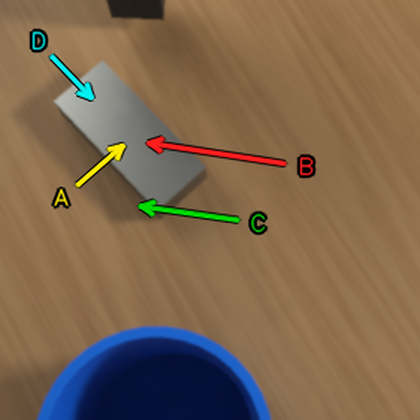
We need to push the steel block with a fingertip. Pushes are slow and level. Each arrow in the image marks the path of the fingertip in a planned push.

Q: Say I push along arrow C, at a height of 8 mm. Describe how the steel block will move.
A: It slides, and turns clockwise by about 30° (seen from above).
